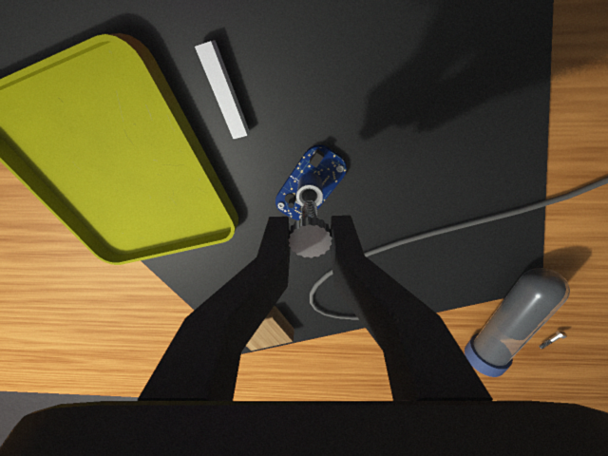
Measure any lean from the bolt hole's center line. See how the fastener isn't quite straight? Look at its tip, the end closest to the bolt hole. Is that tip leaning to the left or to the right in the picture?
Left
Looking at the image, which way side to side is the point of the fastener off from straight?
Left
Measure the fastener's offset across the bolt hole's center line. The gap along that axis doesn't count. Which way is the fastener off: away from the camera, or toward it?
toward
